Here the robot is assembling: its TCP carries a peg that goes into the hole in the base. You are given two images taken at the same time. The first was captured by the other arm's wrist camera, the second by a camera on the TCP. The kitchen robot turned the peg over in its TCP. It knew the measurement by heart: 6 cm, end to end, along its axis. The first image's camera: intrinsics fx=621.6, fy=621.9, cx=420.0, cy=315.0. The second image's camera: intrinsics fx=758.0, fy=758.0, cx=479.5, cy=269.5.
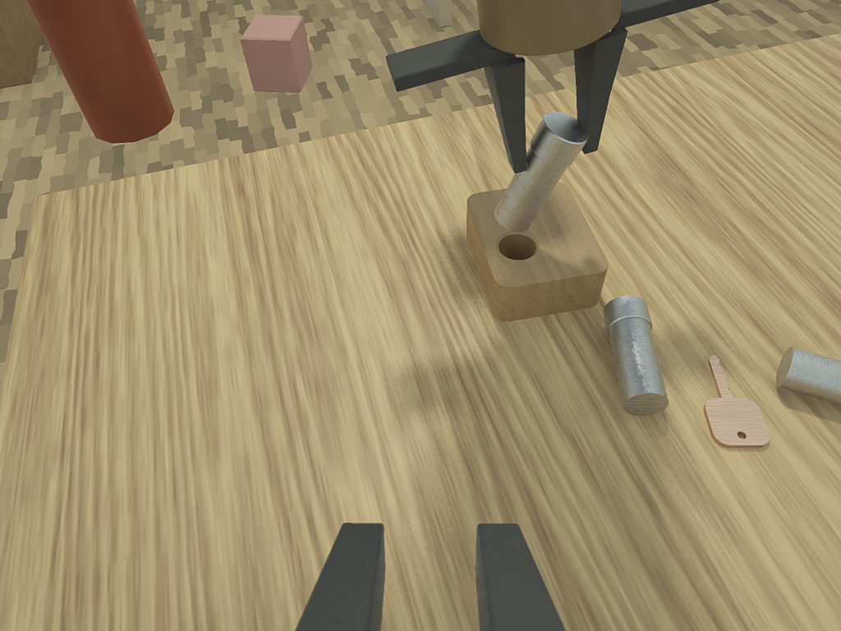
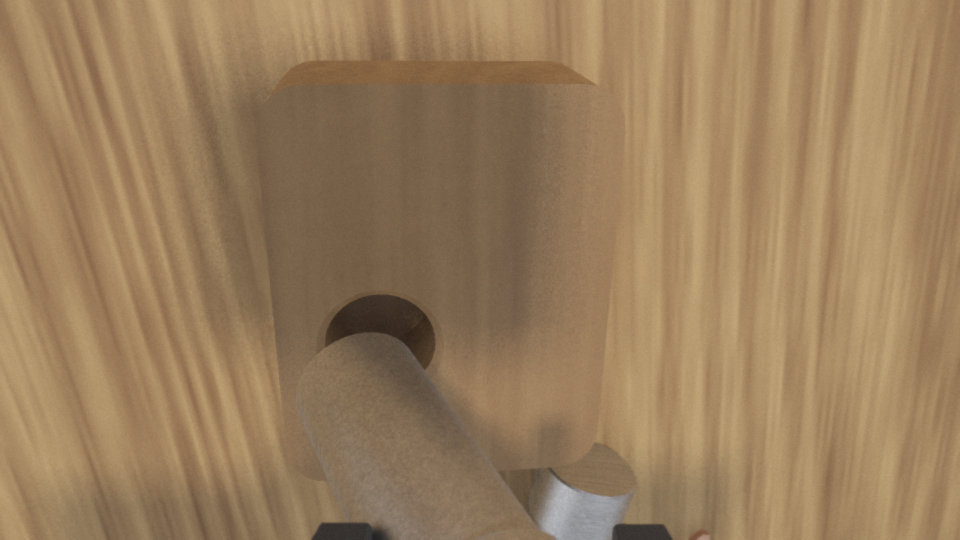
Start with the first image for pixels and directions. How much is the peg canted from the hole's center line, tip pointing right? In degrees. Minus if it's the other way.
-20
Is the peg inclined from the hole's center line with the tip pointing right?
no
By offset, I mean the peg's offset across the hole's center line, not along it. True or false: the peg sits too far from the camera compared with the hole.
True
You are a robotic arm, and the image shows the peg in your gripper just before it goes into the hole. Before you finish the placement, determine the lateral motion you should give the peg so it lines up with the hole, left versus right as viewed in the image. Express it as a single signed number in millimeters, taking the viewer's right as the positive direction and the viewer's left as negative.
+4 mm
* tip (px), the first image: (512, 218)
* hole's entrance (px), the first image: (517, 244)
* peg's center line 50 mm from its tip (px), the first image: (556, 143)
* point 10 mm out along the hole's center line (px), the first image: (519, 231)
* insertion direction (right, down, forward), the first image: [0.04, 0.64, 0.77]
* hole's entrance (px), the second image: (380, 348)
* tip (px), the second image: (358, 386)
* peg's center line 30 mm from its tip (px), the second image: (431, 513)
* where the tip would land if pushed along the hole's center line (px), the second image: (360, 336)
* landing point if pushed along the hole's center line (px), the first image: (509, 242)
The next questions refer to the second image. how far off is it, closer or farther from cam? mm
closer, 2 mm
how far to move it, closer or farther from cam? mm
farther, 2 mm
